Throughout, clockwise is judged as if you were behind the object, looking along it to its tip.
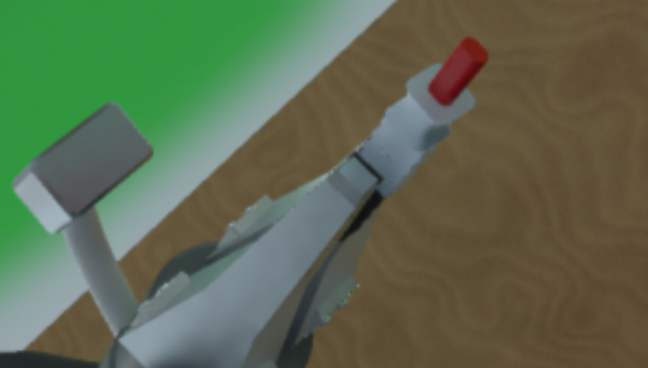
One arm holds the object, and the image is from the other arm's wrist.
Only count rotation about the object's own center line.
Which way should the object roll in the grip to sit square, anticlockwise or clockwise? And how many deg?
9° clockwise
